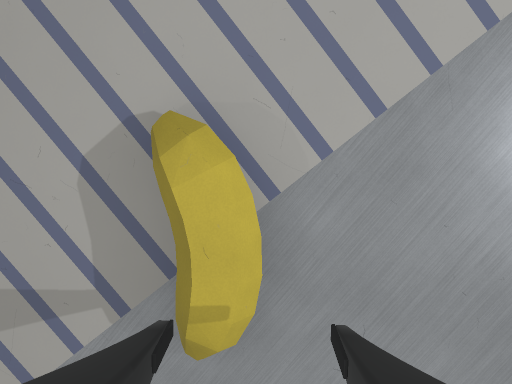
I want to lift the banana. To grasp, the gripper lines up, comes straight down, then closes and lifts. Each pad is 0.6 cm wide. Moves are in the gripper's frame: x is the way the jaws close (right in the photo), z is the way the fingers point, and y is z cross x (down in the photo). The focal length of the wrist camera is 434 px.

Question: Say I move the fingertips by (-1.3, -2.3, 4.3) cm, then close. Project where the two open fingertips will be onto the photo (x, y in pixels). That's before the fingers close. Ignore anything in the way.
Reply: (164, 229) and (286, 232)

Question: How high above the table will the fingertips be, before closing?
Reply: 1.1 cm

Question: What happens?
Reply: It's held firmly, and lifts cleanly.
